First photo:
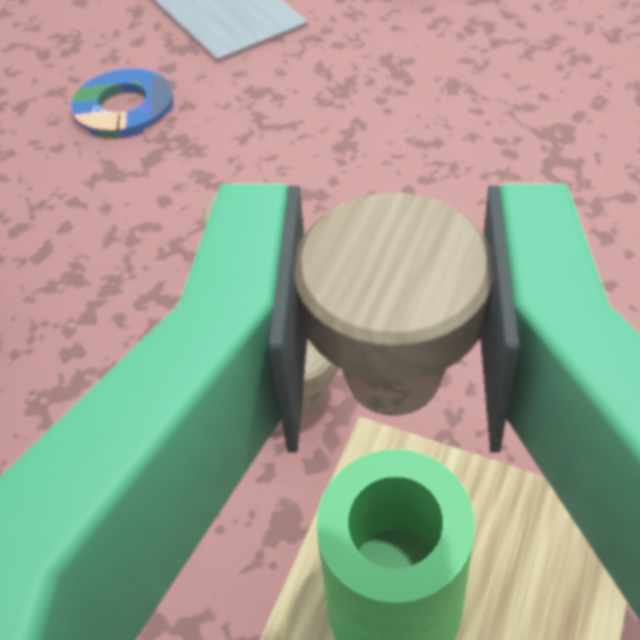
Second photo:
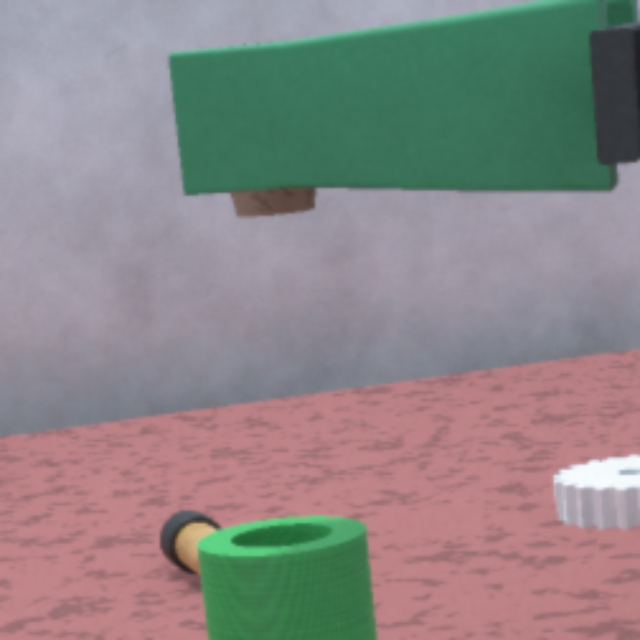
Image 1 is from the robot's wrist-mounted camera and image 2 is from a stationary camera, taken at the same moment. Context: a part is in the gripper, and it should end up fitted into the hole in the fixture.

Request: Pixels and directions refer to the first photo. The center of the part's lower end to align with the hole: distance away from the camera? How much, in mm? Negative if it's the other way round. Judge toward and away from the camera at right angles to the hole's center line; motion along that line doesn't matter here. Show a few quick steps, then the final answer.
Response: The first photo: leading end at (393, 374), hole at (395, 520)
The second photo: leading end at (275, 212), hole at (281, 535)
Let g be the gap along the axis, d the offset away from the first photo's camera, and s the offset to the right in the first photo
s ≈ -0.3 mm
In the first photo it looks 19.4 mm out along the axis: 0.42 g + 0.91 d = 19.4
In the second photo it looks 55.0 mm out along the axis: 0.98 g + 0.05 d + 0.21 s = 55.0
Solving: g = 56.4 mm, d = -4.7 mm
=> 4.7
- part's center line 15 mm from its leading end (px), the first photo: (393, 308)
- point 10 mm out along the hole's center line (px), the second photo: (275, 480)
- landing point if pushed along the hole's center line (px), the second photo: (309, 534)
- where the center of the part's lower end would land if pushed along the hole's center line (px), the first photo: (393, 547)
